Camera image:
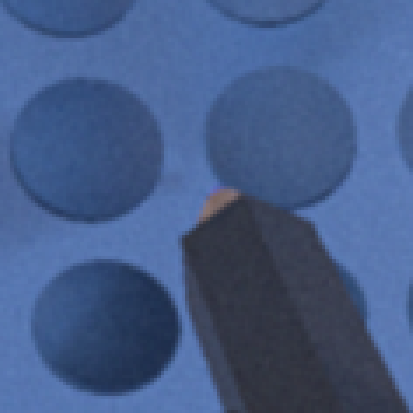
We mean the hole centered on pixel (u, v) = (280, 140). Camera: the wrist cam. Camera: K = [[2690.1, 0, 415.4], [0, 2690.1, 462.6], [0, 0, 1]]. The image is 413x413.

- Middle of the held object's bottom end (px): (218,192)
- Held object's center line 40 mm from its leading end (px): (303,389)
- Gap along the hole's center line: 3.1 mm
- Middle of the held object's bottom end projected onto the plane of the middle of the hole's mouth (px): (219,178)
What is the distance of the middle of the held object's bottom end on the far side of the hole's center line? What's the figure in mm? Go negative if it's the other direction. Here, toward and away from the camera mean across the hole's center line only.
3.4
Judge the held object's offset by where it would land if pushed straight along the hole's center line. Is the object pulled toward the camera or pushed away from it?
pushed
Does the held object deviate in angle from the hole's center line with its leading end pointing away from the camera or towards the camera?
Away
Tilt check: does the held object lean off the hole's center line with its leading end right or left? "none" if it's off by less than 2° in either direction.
Left
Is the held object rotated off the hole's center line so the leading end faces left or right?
Left
